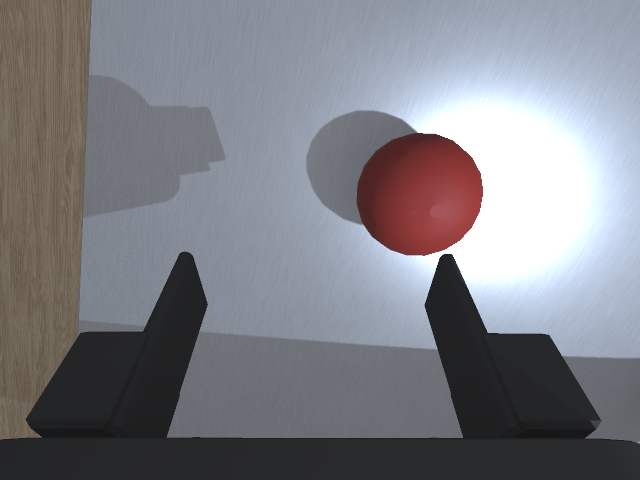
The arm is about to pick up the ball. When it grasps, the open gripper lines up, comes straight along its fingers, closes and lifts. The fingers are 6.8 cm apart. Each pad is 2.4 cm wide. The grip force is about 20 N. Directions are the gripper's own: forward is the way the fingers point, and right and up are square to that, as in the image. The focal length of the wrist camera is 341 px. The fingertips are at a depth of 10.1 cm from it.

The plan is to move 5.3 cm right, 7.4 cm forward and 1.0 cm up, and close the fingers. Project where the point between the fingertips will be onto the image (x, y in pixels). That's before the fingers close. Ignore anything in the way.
(436, 144)

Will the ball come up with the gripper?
No

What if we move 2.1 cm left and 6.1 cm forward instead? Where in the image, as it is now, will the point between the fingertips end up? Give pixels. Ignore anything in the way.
(269, 177)

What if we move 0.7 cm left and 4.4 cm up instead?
(284, 136)
